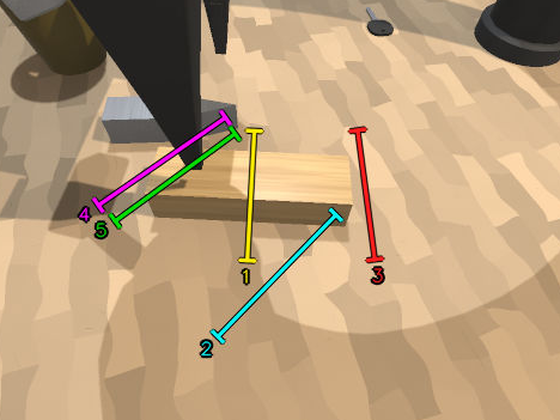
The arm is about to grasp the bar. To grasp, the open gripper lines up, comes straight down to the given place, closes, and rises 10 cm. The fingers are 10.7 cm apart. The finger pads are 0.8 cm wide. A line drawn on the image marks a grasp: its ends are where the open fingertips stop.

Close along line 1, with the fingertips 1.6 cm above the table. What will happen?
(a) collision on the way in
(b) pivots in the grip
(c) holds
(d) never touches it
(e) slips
c
